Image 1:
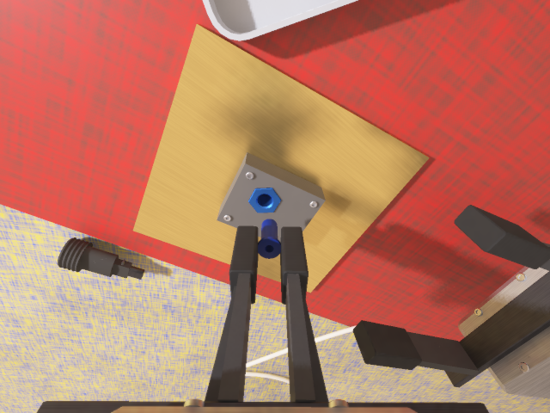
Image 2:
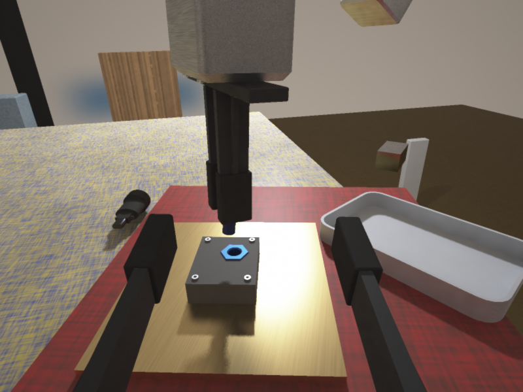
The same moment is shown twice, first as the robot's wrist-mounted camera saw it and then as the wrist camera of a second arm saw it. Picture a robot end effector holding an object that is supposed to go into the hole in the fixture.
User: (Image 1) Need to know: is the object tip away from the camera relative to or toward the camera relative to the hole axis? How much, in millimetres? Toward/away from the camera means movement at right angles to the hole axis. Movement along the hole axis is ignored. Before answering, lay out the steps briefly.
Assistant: Image 1: leading end at (269, 225), hole at (264, 201)
Image 2: leading end at (228, 232), hole at (234, 251)
Let g be the gap along the axis, d the offset away from image 1's camera, and s the offset to the right in image 1
s ≈ 3.1 mm
In image 1 it looks 13.9 mm out along the axis: 0.54 g + 0.84 d - 0.01 s = 13.9
In image 2 it looks 13.6 mm out along the axis: 0.81 g - 0.17 d - 0.56 s = 13.6
Solving: g = 19.7 mm, d = 3.9 mm
Final answer: 3.9 mm away
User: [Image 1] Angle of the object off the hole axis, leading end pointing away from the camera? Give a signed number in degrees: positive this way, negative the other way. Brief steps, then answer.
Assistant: If it were straight, the object would be seen about 37° from end-on
It's seen about 30° from end-on
Its rear end leans 37 - 30 = 7° toward the camera, so its leading end points away from the camera
Final answer: +7
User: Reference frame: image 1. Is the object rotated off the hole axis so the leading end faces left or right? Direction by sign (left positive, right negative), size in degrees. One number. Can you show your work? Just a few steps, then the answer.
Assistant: Leading end at (269, 225)
20 mm back along its center line: (269, 245)
If it were straight, that would be at (269, 249)
The difference has a component of 0.1 px left
At about 1.95 px/mm, that's 0.1 / 1.95 = 0.1 mm
Its rear end leans asin(0.1 / 20) = 0° that way
Final answer: 0
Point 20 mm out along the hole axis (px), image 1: (264, 220)
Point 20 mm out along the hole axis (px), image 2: (232, 228)
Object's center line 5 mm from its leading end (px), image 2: (229, 225)
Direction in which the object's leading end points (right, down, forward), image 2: [-0.10, 0.92, 0.39]
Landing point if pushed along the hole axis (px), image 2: (230, 255)
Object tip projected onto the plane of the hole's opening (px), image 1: (269, 206)
